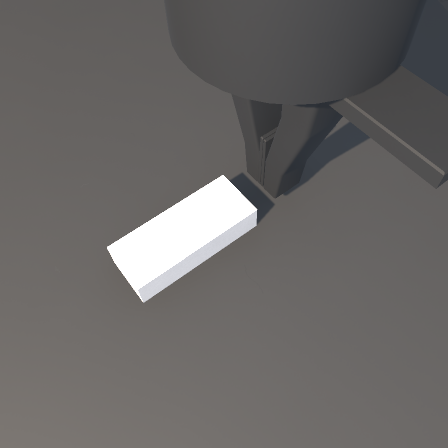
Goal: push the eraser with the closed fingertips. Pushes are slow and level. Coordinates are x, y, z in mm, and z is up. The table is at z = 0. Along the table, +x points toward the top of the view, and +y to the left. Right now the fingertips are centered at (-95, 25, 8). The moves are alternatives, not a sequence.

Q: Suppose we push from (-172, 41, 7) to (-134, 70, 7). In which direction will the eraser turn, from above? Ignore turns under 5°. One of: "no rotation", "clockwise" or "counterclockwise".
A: clockwise

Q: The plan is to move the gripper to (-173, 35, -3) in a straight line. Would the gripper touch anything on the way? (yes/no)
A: yes

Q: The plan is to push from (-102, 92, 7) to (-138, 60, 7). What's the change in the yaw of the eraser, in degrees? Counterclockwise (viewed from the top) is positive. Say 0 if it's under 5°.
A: 52

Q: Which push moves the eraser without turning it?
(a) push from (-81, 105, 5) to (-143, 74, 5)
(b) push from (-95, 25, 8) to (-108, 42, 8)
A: (b)

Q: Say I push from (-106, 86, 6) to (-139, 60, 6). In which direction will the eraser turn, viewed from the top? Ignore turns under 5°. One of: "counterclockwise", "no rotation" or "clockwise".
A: counterclockwise

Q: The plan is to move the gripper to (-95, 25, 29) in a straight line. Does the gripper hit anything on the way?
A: No.

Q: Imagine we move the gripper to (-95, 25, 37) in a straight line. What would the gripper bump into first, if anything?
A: Nothing

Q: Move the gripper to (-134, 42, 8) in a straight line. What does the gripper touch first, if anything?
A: The eraser

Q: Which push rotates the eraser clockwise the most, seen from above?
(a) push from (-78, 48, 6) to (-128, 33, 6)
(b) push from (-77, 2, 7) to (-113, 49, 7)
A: (a)
